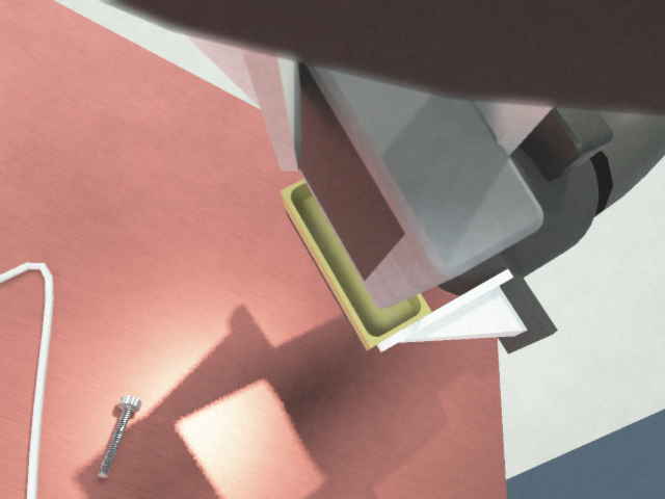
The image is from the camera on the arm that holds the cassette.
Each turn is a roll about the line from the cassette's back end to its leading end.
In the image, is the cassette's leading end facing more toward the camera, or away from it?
Away
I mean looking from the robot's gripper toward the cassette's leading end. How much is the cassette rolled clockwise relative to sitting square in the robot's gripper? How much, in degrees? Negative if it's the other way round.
-29
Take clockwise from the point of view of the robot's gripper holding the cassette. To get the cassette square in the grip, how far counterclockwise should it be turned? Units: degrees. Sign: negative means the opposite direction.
-29
